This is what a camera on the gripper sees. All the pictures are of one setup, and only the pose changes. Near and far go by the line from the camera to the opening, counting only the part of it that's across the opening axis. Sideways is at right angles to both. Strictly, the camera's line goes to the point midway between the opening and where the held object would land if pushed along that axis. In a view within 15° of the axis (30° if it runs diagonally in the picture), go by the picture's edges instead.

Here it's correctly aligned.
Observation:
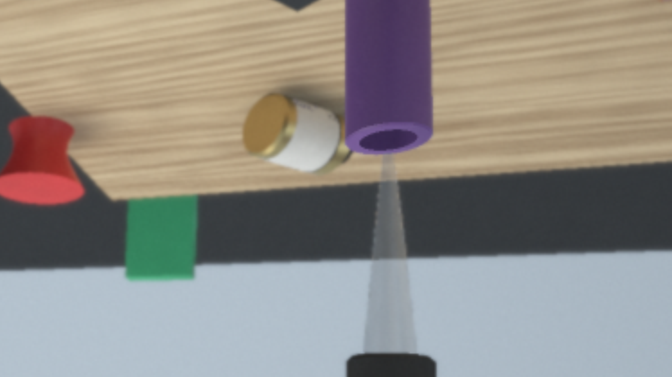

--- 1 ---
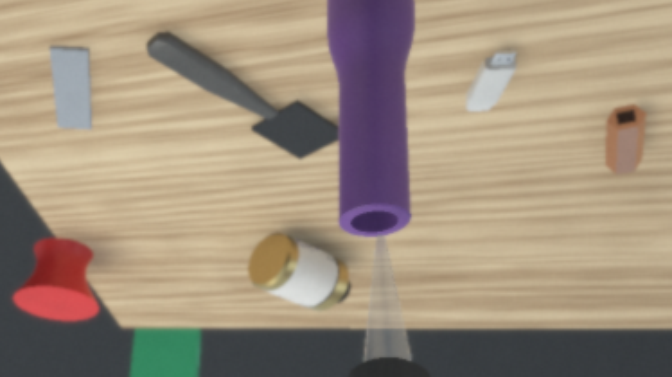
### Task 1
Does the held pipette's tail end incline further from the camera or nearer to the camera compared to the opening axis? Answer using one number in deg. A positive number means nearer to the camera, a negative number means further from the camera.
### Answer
+17
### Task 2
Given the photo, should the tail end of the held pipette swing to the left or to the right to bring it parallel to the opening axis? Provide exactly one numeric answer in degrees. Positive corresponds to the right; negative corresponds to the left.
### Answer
-1
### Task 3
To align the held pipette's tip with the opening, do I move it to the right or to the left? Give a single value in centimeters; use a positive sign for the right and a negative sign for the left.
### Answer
-0.1
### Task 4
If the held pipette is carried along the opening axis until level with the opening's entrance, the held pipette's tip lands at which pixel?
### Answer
(380,221)

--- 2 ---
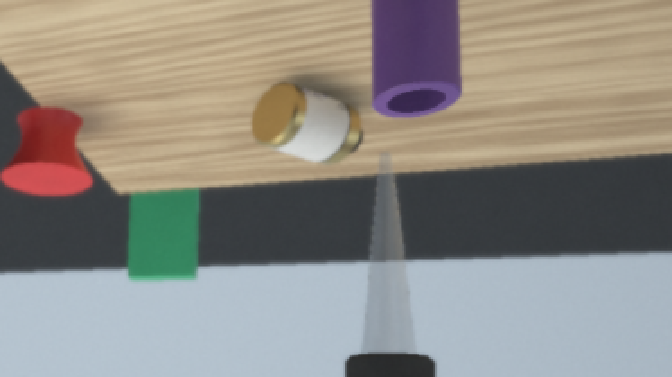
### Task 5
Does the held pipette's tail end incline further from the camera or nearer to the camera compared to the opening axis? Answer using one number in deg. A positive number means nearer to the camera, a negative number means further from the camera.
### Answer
-1
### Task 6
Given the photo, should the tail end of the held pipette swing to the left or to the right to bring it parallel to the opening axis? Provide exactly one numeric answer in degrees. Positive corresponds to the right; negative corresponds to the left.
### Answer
0
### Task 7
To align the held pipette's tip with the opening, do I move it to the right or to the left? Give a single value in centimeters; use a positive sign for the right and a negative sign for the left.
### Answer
+0.6
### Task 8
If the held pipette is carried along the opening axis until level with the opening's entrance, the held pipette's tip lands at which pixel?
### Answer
(384,100)

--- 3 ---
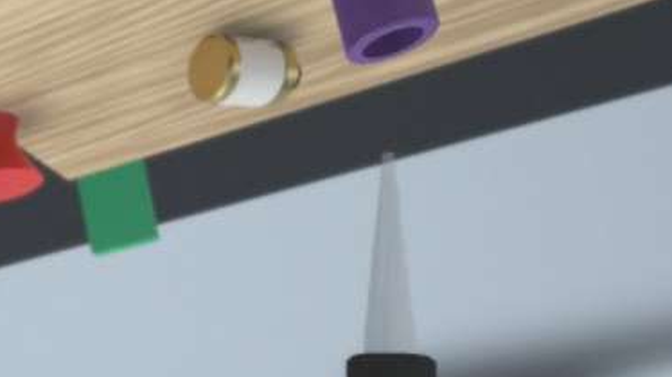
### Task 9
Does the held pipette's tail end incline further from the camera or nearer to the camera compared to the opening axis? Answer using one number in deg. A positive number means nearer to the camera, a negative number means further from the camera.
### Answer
+8
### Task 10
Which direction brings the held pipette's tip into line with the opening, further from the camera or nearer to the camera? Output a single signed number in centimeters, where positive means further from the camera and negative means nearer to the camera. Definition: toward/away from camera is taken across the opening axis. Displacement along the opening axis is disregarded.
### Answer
-1.3
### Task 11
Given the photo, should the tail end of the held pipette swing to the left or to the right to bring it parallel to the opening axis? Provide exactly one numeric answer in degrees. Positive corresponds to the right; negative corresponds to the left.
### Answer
+12
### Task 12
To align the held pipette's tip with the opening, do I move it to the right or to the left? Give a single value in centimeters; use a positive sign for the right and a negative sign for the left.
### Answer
+0.6
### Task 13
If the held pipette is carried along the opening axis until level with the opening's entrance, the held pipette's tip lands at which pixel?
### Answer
(367,75)
